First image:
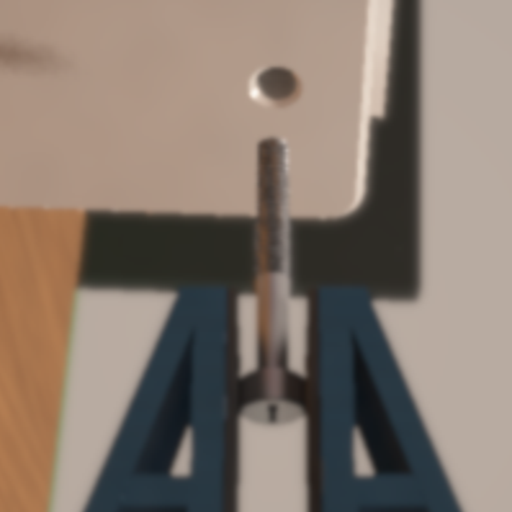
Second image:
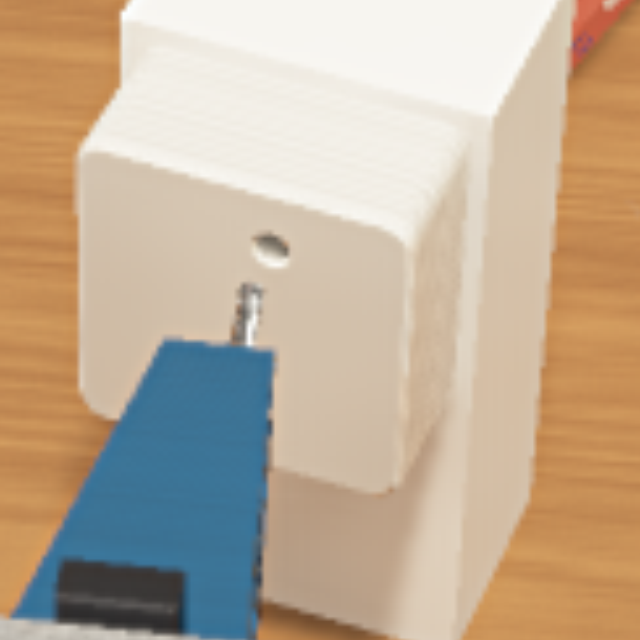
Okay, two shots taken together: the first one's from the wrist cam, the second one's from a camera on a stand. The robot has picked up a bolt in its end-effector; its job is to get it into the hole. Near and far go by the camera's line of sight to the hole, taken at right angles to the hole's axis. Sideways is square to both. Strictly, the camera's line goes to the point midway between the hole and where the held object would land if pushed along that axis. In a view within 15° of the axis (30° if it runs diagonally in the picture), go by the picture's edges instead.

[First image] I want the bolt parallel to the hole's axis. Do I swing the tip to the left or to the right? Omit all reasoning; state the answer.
Right
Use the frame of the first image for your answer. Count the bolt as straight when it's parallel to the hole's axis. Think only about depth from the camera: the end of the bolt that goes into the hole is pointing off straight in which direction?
Toward the camera
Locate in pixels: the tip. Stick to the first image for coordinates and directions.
[272, 145]
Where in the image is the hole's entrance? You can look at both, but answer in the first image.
[275, 87]
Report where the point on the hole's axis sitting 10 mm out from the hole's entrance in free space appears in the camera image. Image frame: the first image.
[270, 157]
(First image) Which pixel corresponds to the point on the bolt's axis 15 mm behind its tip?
[272, 287]
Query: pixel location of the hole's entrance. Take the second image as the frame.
[271, 250]
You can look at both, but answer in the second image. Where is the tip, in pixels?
[252, 290]
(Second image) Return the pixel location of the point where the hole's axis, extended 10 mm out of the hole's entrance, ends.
[240, 301]
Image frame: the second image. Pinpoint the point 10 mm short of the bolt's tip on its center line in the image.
[241, 344]
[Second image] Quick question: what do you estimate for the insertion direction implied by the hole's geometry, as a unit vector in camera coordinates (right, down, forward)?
[0.31, -0.68, 0.67]
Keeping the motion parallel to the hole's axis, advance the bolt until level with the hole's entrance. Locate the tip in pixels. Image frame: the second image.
[275, 251]
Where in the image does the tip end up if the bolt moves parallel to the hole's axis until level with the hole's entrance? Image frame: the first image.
[276, 92]
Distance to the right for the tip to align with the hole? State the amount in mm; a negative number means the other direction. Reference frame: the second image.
-1
